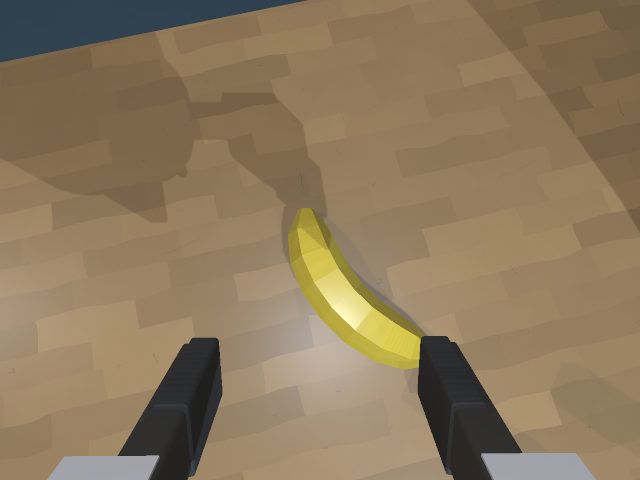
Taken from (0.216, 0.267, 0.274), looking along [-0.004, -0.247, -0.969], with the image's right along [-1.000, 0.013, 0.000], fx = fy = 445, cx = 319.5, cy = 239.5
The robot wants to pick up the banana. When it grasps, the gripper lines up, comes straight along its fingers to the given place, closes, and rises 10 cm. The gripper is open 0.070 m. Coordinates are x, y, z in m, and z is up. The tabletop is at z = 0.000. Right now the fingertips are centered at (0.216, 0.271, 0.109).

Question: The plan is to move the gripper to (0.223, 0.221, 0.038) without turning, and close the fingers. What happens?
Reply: The fingers miss it, and close on air.
